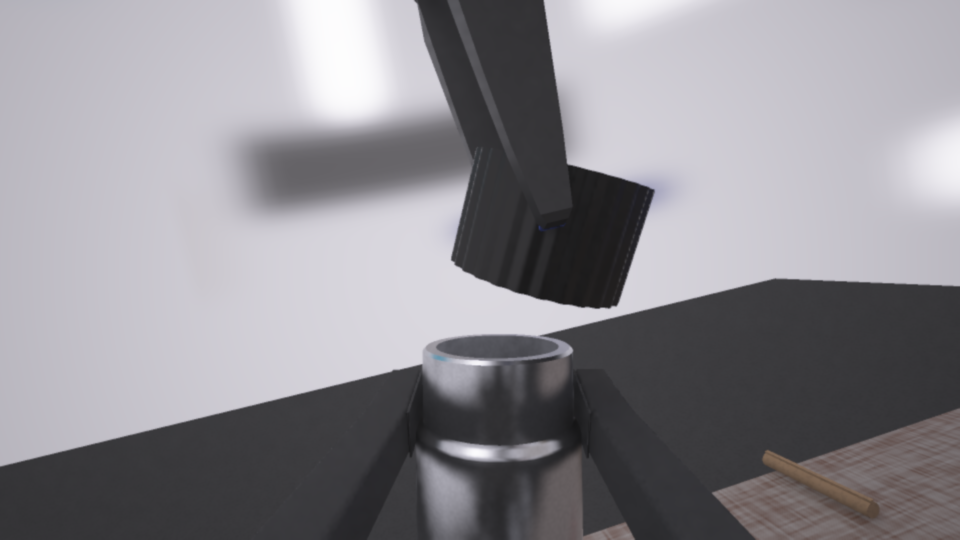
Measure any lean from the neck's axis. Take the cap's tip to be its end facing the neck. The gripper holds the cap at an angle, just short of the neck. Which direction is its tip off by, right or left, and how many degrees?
Left, 15 degrees
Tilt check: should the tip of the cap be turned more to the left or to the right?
right
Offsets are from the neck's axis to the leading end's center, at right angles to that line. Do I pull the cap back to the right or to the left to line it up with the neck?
left
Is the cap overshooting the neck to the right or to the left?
right
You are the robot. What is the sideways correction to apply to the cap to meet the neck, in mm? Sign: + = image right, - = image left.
-10.4 mm
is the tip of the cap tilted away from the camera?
yes
